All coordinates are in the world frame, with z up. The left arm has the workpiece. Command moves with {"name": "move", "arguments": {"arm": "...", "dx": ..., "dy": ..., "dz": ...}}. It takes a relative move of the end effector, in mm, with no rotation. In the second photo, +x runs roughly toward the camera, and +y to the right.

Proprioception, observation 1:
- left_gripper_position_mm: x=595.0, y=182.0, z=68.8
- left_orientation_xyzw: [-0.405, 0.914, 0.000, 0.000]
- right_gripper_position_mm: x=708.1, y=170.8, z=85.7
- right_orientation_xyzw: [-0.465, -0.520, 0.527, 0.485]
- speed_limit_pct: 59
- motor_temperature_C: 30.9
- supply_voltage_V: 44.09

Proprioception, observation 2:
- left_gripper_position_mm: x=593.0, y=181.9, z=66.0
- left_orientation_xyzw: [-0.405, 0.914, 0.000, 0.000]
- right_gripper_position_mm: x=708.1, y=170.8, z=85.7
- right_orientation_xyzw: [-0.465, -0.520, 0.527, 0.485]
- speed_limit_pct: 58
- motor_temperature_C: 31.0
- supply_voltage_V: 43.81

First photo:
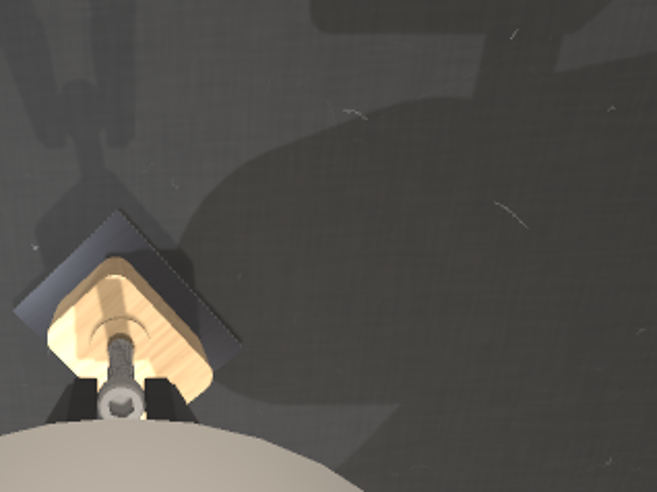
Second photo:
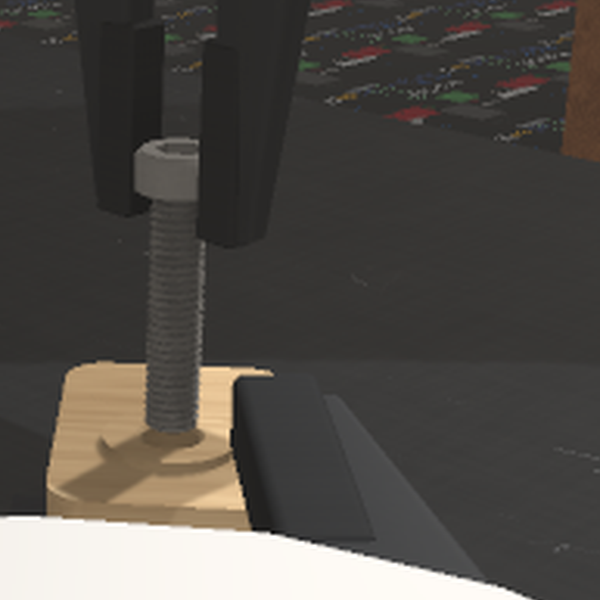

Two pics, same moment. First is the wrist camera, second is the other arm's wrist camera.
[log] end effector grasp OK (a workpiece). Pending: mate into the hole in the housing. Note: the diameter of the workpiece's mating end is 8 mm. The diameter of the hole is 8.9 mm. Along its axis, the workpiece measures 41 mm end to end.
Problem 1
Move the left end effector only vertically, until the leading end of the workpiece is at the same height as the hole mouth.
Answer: {"name": "move", "arguments": {"arm": "left", "dx": 0.0, "dy": 0.0, "dz": -1.7}}
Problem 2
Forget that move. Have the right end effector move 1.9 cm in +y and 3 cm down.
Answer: {"name": "move", "arguments": {"arm": "right", "dx": 0.0, "dy": 19.0, "dz": -30.0}}
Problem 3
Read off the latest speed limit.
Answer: 58%
